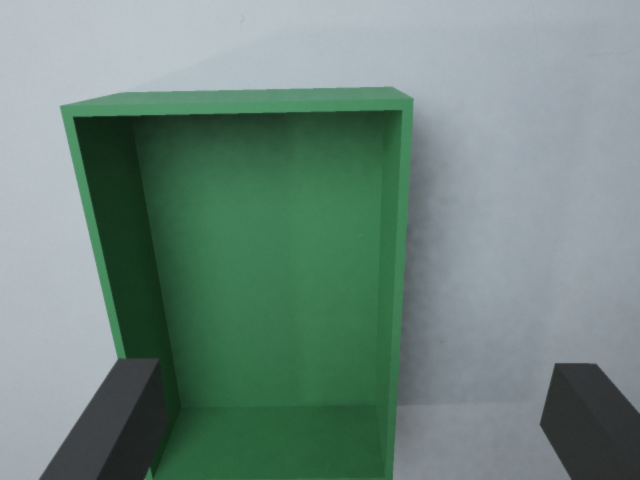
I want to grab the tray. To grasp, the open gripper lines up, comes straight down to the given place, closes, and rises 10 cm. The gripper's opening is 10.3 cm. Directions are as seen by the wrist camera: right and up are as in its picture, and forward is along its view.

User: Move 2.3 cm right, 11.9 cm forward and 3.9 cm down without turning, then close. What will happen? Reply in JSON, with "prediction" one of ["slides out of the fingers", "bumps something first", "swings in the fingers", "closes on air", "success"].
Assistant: {"prediction": "success"}

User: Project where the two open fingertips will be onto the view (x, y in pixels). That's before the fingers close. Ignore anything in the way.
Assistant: [285, 387] and [478, 390]
